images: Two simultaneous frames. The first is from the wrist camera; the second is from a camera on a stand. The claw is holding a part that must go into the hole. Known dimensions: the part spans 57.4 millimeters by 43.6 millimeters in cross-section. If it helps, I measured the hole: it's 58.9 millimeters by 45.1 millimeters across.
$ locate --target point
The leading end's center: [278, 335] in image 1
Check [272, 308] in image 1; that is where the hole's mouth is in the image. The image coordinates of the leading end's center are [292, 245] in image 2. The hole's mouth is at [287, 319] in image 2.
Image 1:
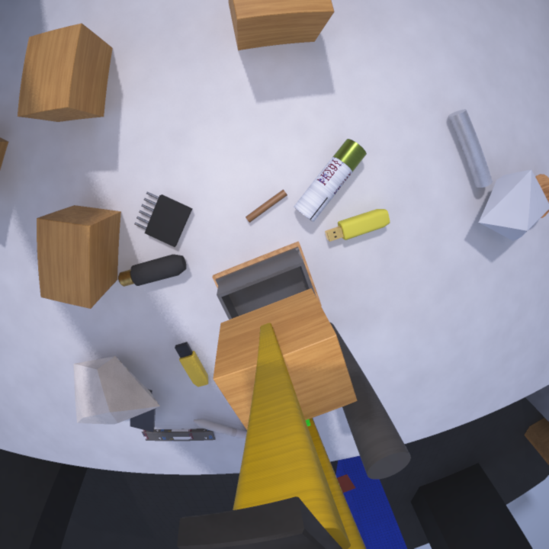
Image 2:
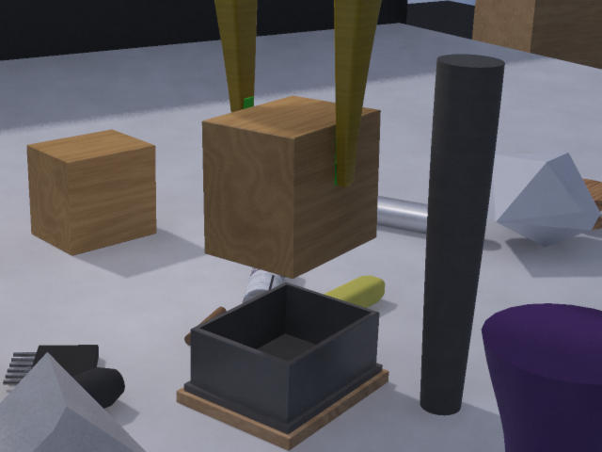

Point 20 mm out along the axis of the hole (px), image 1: [275, 322]
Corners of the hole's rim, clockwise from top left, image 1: [221, 297], [301, 265], [320, 319], [246, 346]
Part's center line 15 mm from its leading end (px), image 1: [280, 348]
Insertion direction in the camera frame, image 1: [-0.10, -0.35, 0.93]
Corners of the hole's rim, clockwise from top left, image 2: [199, 328], [286, 284], [371, 312], [288, 361]
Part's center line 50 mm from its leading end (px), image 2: [293, 124]
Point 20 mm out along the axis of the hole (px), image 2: [288, 275]
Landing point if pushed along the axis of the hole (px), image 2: [289, 320]
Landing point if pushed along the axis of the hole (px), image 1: [273, 310]
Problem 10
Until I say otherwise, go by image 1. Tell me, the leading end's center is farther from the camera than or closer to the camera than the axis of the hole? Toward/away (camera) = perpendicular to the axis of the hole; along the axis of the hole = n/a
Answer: Farther
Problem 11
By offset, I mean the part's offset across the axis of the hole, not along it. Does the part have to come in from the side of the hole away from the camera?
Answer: Yes
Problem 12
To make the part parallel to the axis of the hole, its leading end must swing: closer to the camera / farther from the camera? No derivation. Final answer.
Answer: Closer
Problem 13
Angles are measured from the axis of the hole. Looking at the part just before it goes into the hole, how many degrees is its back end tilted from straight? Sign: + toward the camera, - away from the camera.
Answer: +2°
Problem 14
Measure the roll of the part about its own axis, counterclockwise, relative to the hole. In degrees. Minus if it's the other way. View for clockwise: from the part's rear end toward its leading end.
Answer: 0
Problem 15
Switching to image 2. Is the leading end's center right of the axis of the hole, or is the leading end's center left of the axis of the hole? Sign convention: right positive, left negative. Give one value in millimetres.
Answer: 1
